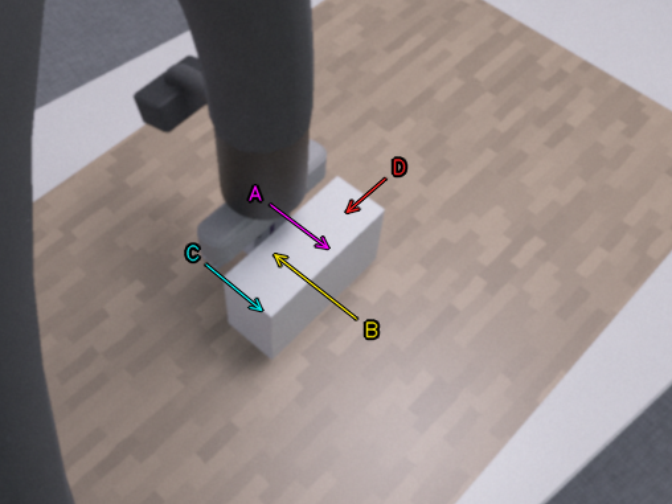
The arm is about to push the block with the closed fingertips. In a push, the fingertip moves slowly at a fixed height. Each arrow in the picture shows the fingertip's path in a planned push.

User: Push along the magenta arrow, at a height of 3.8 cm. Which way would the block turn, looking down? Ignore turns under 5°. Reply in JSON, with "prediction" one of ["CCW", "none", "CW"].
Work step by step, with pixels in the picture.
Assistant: The push goes from (270, 204) to (327, 248).
In the picture, it goes mostly right.
The center of mass is at (305, 267). Projected to the push's height, it's at (305, 262).
The push's line passes above the center of mass.
Pushing right, above the center of mass, turns it clockwise.
Answer: {"prediction": "CW"}
